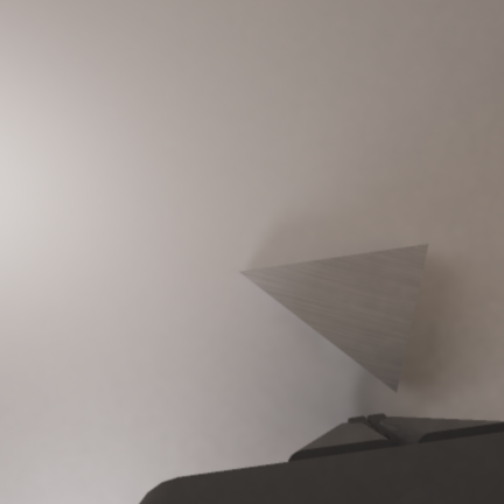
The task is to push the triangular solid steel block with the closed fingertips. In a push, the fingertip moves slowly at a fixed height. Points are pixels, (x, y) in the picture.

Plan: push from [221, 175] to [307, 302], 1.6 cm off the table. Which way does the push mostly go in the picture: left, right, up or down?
down

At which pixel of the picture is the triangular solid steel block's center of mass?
[348, 300]

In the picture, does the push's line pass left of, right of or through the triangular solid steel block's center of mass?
Left of it

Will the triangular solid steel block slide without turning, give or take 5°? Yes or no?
No
